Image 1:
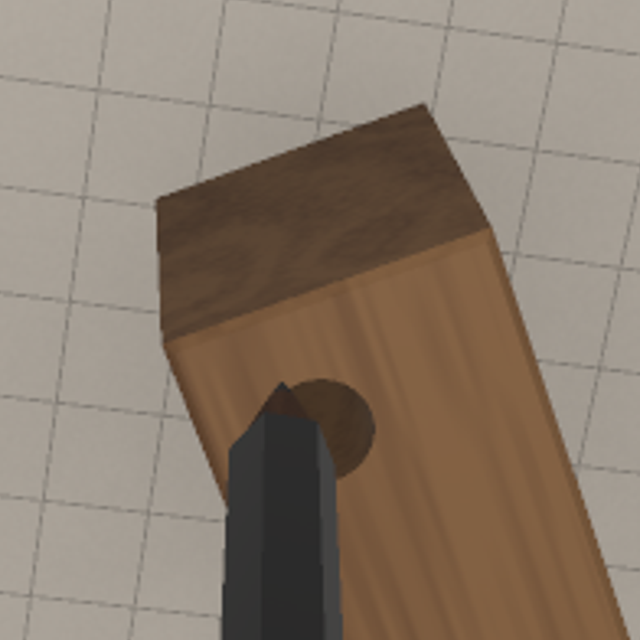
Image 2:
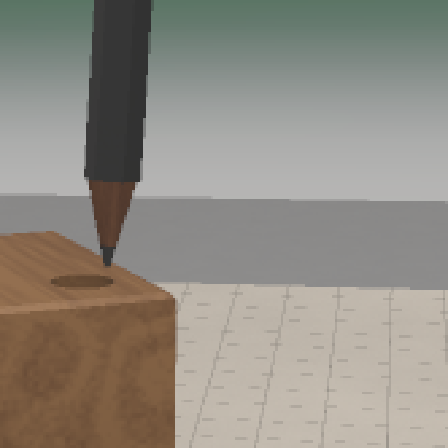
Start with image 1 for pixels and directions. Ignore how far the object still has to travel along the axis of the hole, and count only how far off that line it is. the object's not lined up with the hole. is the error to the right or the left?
to the left

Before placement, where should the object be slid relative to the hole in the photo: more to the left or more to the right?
It should be slid more to the right.

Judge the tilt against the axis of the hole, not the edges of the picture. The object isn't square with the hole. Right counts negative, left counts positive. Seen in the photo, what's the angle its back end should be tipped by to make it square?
-4°

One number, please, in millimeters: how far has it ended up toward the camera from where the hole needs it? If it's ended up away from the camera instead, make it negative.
+6.0 mm

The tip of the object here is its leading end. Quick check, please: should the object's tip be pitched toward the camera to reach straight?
No
